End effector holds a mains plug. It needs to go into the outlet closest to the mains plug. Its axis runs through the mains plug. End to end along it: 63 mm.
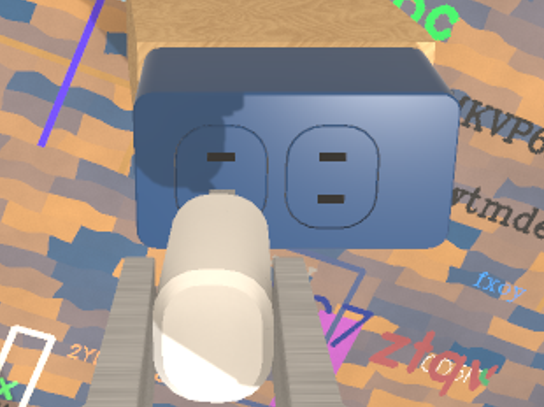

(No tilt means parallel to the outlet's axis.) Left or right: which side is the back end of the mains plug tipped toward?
Left
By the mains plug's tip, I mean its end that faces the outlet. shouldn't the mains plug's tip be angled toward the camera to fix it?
yes
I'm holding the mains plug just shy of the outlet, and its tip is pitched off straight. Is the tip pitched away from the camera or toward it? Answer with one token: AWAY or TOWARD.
AWAY
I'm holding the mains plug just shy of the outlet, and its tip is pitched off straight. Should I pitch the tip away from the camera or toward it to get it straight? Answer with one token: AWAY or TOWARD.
TOWARD
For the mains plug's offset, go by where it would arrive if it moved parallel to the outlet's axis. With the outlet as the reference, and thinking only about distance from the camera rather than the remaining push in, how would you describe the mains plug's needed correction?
Closer to the camera
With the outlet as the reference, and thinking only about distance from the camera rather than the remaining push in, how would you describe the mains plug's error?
Further from the camera than the target
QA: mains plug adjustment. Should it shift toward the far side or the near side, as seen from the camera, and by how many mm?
Near side, 1.4 mm
